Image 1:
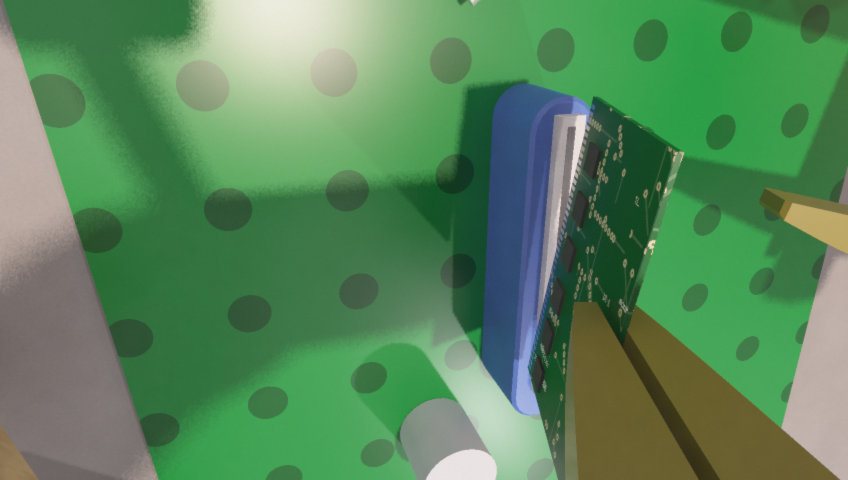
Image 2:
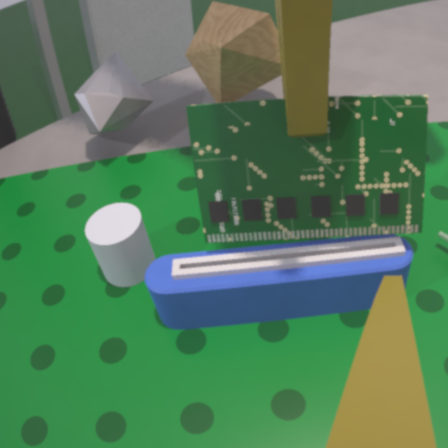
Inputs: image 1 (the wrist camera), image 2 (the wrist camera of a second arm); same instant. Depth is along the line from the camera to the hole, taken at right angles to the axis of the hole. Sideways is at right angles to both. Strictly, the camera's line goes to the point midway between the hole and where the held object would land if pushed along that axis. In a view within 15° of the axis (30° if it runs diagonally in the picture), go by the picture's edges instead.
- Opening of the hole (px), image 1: (558, 268)
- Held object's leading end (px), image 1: (559, 245)
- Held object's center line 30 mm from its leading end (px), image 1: (583, 292)
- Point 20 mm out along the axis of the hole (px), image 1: (592, 295)
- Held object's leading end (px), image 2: (313, 237)
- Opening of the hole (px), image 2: (288, 255)
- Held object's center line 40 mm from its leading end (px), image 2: (308, 145)
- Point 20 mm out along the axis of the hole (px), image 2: (287, 221)
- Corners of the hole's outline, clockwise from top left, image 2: (182, 263), (392, 242), (394, 247), (182, 268)
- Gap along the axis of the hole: 6 mm
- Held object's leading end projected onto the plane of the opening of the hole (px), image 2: (313, 246)
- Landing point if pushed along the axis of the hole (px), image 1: (550, 238)

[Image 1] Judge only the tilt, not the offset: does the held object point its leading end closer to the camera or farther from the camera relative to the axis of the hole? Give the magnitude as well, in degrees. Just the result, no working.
Farther, 14°

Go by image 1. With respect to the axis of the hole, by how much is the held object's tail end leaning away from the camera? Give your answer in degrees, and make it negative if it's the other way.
-14

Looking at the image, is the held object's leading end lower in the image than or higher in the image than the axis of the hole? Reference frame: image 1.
Higher

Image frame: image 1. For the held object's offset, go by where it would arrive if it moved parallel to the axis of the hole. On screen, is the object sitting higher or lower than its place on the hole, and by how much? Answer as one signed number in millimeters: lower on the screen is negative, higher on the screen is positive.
+6 mm

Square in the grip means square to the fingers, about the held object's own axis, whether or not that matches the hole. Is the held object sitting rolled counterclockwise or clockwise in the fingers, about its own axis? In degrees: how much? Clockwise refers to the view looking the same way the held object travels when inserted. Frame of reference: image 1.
Clockwise, 7°

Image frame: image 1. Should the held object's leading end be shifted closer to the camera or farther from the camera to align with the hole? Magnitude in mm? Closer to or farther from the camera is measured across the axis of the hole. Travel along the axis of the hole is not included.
Farther, 10 mm

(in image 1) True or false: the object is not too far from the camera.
True

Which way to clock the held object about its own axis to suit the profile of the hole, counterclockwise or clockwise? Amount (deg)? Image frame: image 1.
Counterclockwise, 7°

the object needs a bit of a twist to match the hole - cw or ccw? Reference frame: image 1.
ccw

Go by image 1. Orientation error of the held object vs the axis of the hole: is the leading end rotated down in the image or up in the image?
Up

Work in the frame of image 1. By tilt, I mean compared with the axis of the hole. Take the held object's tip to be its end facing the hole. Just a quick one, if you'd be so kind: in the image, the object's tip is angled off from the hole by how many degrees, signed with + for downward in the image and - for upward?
-12°
